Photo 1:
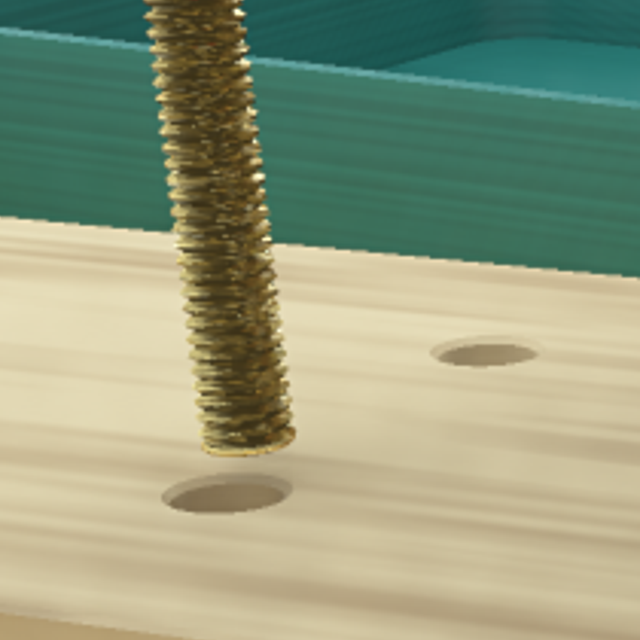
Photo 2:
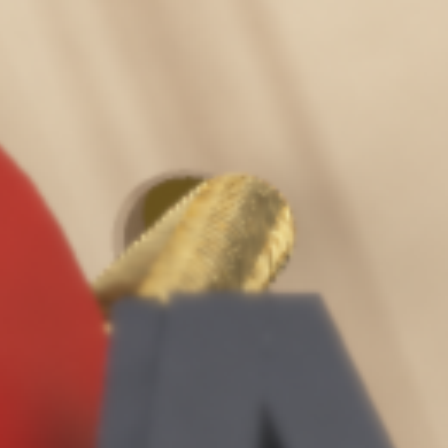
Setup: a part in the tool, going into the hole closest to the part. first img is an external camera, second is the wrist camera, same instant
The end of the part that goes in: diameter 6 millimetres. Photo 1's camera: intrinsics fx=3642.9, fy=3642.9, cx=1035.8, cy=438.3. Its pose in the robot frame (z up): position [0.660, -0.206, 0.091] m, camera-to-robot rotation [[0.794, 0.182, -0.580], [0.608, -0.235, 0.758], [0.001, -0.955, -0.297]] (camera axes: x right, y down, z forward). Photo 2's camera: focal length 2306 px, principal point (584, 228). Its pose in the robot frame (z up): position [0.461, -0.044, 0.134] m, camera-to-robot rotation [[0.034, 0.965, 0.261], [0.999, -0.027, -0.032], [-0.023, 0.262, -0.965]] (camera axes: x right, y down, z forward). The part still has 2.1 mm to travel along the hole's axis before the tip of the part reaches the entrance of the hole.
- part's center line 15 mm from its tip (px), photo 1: (219, 208)
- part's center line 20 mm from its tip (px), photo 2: (145, 329)
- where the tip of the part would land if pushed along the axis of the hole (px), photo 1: (250, 477)
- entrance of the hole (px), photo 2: (189, 245)
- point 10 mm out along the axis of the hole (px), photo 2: (149, 302)
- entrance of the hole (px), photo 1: (227, 493)
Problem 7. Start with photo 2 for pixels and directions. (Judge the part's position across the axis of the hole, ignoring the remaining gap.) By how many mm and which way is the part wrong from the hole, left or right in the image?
3.0 mm right
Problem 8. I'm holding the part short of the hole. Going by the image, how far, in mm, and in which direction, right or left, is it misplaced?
3.0 mm, right
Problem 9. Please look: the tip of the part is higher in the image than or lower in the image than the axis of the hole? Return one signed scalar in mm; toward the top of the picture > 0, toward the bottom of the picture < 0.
1.4
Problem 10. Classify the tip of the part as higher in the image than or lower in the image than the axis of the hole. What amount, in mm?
1.4 mm higher
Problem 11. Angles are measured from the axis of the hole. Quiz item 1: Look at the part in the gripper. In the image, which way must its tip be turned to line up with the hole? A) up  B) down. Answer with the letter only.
A
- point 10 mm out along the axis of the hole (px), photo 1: (216, 335)
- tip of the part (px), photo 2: (239, 229)
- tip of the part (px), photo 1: (248, 444)
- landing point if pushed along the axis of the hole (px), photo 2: (246, 218)
